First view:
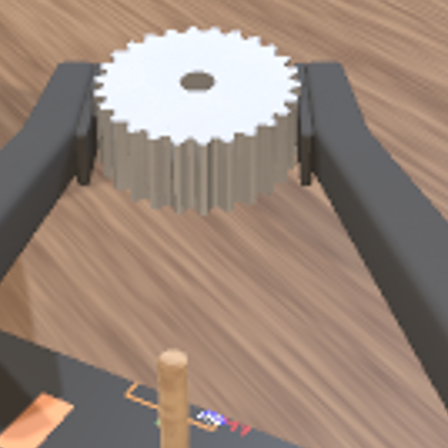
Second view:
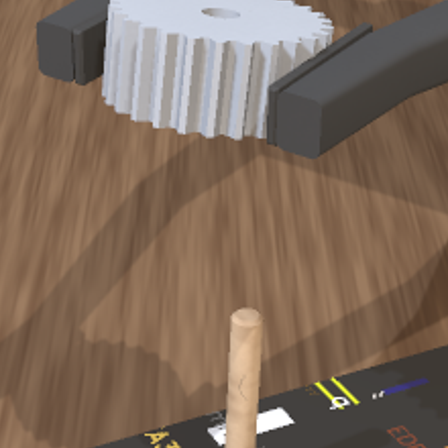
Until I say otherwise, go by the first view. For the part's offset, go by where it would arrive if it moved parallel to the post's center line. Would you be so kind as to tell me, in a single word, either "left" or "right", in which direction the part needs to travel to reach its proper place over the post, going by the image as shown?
left

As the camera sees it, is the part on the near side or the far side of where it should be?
the far side

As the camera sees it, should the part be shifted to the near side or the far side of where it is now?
the near side

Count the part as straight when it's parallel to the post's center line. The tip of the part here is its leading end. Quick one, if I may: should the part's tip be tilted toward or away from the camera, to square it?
Toward

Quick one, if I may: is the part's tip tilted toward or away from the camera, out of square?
Away

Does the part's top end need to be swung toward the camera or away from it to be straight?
The top end needs to be swung away from the camera.
